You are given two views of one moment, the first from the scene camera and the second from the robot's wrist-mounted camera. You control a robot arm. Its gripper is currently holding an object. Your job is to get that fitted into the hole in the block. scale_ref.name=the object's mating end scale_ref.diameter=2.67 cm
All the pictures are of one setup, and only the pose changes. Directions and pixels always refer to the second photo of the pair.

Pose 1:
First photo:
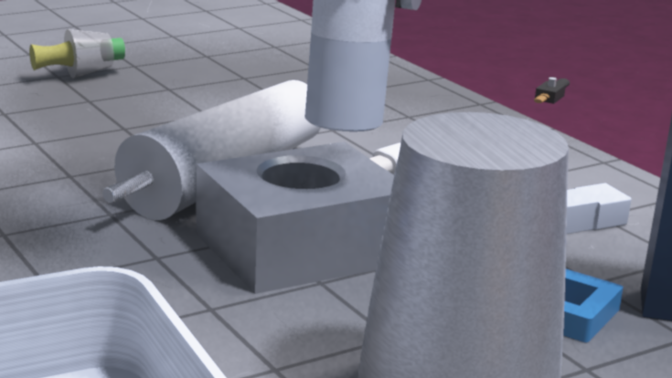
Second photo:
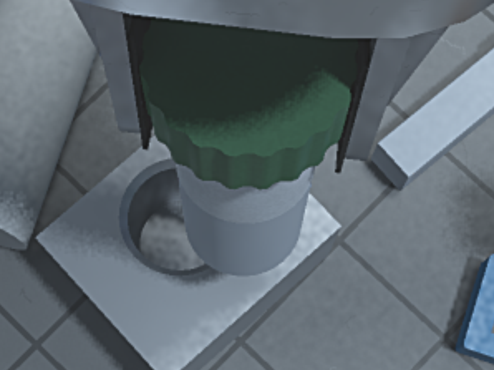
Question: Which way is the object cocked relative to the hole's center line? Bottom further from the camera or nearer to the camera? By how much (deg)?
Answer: Nearer, 6°

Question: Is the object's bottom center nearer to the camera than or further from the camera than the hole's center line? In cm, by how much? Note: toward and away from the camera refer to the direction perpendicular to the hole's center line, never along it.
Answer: Nearer, 1.14 cm

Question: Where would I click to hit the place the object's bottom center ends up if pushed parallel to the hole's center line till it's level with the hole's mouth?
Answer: (242, 251)

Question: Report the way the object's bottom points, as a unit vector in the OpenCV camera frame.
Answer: [0.00, 0.23, 0.97]

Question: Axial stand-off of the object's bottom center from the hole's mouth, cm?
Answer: 2.41 cm

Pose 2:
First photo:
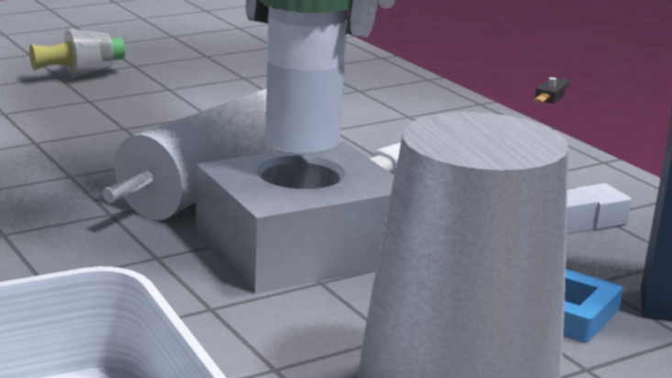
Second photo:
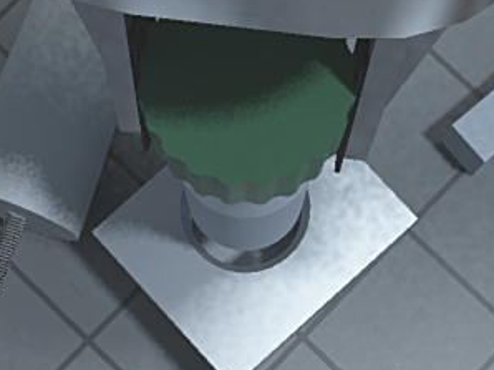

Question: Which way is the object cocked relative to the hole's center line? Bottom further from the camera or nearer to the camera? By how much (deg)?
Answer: 0°

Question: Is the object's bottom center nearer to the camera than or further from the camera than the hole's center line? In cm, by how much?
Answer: 0.00 cm

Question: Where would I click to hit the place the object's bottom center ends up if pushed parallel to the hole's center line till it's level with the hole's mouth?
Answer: (245, 208)

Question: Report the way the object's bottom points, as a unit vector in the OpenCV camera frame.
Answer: [0.01, 0.06, 1.00]

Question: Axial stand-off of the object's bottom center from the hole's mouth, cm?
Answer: 1.17 cm

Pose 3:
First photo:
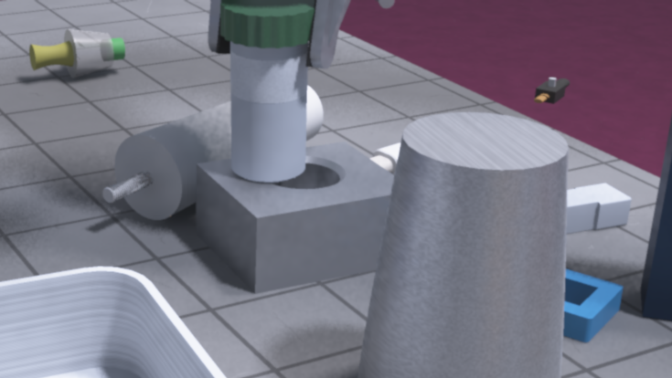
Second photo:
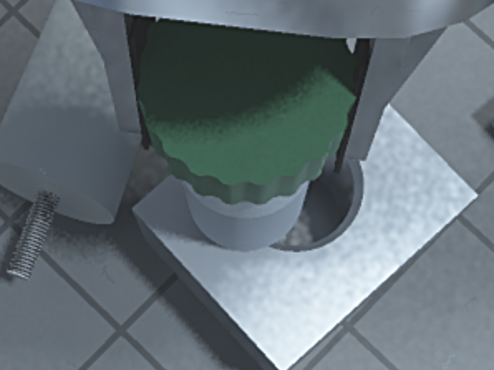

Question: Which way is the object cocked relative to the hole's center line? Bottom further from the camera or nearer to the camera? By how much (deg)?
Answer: Further, 3°

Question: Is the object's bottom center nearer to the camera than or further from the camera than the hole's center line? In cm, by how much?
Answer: Nearer, 0.42 cm

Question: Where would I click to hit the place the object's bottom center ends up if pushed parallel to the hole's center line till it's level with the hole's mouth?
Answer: (245, 195)

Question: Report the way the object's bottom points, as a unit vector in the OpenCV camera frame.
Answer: [0.01, 0.06, 1.00]

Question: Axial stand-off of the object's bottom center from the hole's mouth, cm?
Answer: 0.07 cm

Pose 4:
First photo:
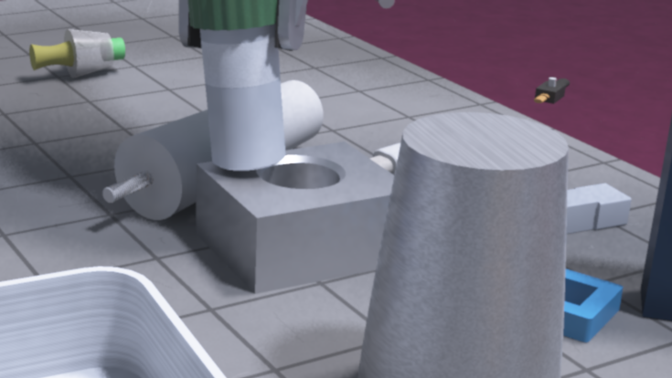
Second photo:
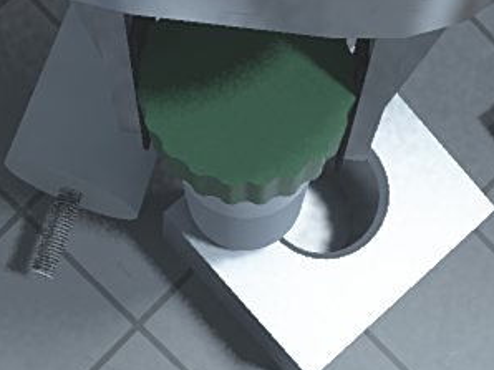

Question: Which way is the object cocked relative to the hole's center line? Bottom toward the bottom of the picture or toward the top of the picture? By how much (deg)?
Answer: Down, 3°

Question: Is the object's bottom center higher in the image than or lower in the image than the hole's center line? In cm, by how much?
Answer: Lower, 0.17 cm

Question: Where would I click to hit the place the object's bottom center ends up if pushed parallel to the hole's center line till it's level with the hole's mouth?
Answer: (244, 197)

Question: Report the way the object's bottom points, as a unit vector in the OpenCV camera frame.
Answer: [0.01, 0.06, 1.00]

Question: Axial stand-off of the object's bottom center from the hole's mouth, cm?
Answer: 0.25 cm

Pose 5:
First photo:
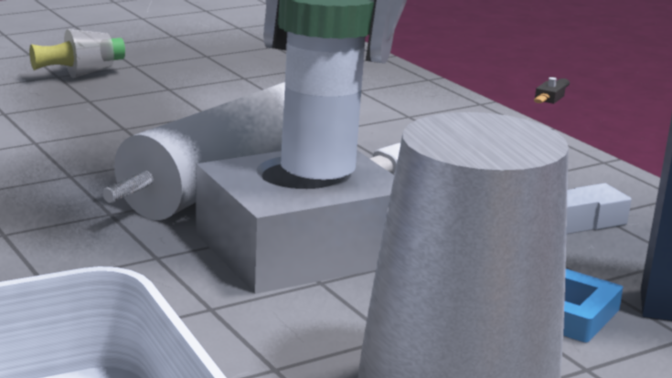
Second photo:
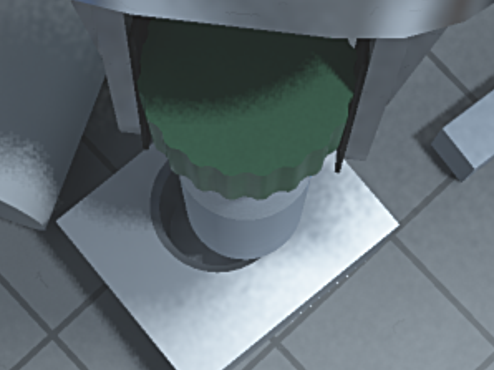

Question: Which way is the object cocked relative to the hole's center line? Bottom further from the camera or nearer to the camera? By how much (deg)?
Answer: Nearer, 3°

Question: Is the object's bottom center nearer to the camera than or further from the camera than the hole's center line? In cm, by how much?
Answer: Nearer, 0.10 cm

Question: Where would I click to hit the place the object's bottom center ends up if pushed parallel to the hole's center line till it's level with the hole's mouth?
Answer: (244, 207)

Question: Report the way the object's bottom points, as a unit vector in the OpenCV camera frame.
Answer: [0.01, 0.12, 0.99]

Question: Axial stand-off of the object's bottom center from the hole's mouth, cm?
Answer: 0.25 cm
